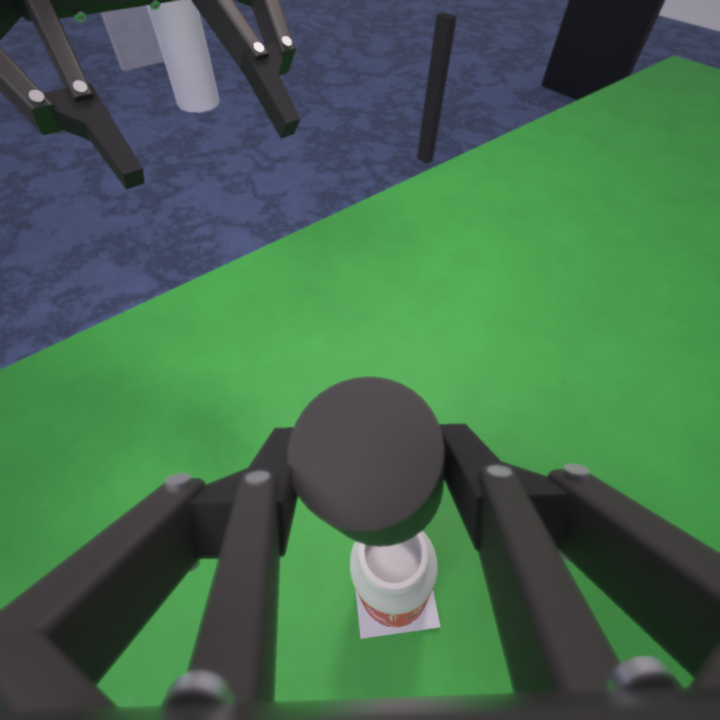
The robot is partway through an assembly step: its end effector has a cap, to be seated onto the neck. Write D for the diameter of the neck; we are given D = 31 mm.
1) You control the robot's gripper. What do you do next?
Tilt the cap's tail end 6° right and 7° up in the image, pivoting on its leading end. Shift the cap 3 mm right and 1 mm up in the image. Then guide it straight on.
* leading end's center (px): [380, 479]
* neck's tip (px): [393, 550]
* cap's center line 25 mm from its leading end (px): [365, 451]
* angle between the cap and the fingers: 44°
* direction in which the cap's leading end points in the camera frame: [0.17, 0.49, 0.86]
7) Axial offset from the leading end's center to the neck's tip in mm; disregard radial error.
Hard to tell from nearly end-on: roughly 75 to 96 mm. A side view would settle it.
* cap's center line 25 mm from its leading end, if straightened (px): [377, 438]
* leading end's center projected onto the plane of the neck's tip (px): [386, 553]
